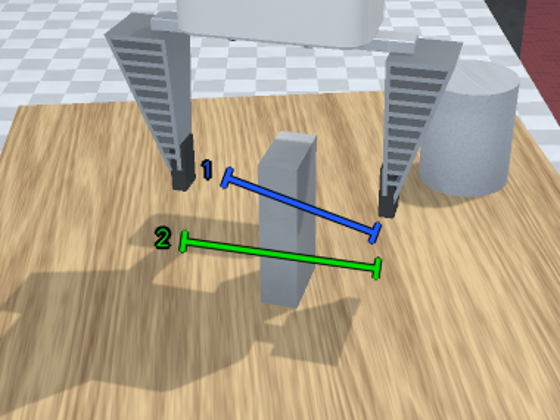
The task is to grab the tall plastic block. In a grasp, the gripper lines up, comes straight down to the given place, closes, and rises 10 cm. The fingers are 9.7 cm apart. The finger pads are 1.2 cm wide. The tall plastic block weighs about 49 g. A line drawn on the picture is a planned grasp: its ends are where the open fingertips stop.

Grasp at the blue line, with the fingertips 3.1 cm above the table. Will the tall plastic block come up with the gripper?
No
